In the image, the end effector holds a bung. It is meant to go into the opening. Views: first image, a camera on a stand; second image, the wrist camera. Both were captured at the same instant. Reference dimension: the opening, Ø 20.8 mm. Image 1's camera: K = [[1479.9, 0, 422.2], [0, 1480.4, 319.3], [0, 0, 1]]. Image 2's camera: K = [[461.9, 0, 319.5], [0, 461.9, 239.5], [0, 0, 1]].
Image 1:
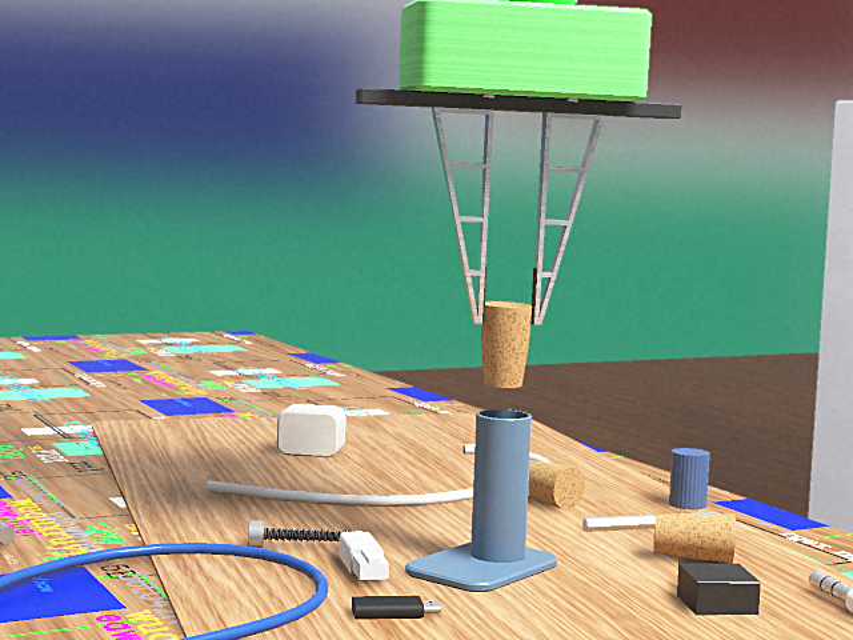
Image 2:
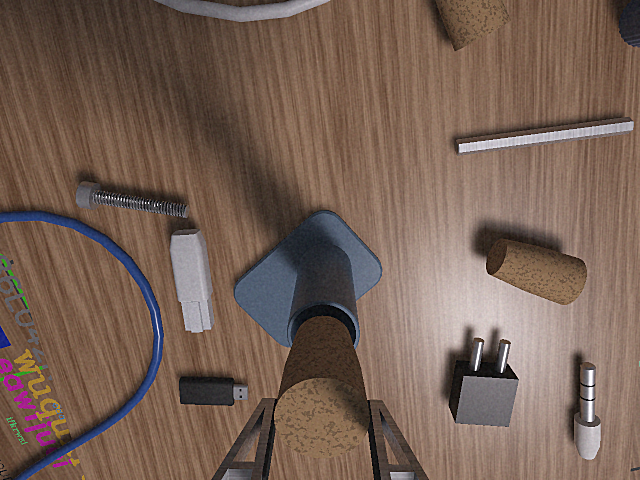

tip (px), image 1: (502, 384)
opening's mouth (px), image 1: (503, 414)
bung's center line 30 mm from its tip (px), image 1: (506, 313)
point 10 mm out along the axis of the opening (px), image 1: (504, 390)
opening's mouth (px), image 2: (323, 334)
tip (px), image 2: (323, 340)
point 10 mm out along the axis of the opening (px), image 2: (322, 350)
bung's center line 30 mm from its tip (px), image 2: (322, 408)
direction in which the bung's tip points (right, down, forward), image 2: [0.01, -0.30, 0.95]
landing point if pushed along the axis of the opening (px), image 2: (323, 322)
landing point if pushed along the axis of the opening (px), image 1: (501, 412)
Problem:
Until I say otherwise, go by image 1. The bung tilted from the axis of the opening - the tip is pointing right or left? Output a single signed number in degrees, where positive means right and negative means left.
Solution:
-1
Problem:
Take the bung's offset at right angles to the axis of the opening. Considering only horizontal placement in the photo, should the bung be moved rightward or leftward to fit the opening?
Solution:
It should be moved rightward.
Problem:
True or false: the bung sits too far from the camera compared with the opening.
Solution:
True
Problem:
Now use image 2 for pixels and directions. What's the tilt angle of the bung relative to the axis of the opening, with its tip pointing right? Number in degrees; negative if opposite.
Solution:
0
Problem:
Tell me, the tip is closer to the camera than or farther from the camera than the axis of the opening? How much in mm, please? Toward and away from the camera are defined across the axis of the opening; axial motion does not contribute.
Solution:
closer, 4.4 mm
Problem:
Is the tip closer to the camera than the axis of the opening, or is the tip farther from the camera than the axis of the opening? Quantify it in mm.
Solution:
closer, 4.4 mm
